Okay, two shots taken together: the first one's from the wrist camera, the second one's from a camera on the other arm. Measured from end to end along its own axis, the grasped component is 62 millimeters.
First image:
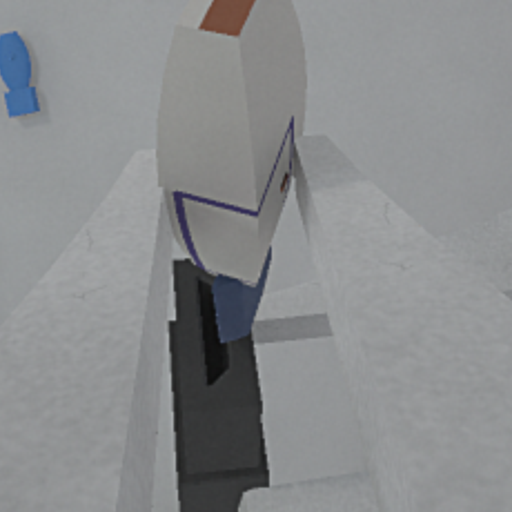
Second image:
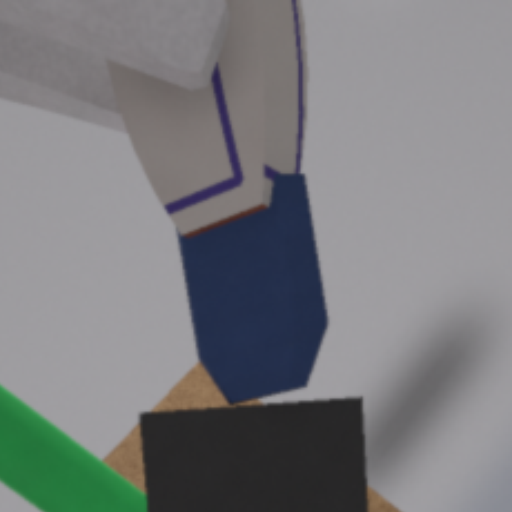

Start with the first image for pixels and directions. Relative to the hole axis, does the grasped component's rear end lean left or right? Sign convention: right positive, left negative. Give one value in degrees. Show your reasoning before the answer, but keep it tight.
Tip at [250, 310]
50 mm back along its center line: [232, 81]
If it were straight, that would be at [261, 44]
The difference has a component of 28.7 px left
At about 9.78 px/mm, that's 28.7 / 9.78 = 2.9 mm
Its rear end leans asin(2.9 / 50) = 3° that way, so its tip points right
Answer: -3

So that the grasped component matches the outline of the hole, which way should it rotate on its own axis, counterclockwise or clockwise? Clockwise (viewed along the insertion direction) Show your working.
Across its tip, its midline runs from [245, 308] to [256, 312]
Matched to the hole, that would run from [244, 311] to [256, 309]
So it's rolled about 25° clockwise
Answer: counterclockwise

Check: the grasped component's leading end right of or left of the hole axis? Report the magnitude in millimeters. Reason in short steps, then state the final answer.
Tip at [250, 310], hole at [213, 326]
Gap along the axis ≈ 0.8 mm
Pushed straight in, it lands at [250, 313]
Its miss has a component of 36.8 px right
Scale that way ≈ 6.84 px/mm
Offset = 36.8 / 6.84 = 5.4 mm
Answer: right, 5.4 mm

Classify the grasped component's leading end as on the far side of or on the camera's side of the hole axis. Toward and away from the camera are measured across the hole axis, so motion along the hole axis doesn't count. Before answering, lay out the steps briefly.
The first image: tip at [250, 310], hole at [213, 326]
The second image: tip at [263, 396], hole at [253, 406]
Let g be the gap along the axis, d the offset away from the first image's camera, and s the offset to the right in the first image
s ≈ 5.4 mm
In the first image it looks 2.2 mm out along the axis: 0.52 g + 0.86 d - 0.04 s = 2.2
In the second image it looks 1.0 mm out along the axis: 1.0 g + 0.01 d + 0.03 s = 1.0
Solving: g = 0.8 mm, d = 2.3 mm
Answer: far side

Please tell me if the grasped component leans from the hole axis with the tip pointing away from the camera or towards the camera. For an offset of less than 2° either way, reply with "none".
away

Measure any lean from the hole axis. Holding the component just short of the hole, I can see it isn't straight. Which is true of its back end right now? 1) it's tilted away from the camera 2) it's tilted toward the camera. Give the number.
2
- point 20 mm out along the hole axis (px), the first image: [212, 242]
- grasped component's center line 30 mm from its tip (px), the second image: [216, 114]
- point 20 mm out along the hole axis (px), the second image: [240, 225]
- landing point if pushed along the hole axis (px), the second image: [264, 403]

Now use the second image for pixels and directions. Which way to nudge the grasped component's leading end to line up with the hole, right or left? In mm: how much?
left, 1.2 mm
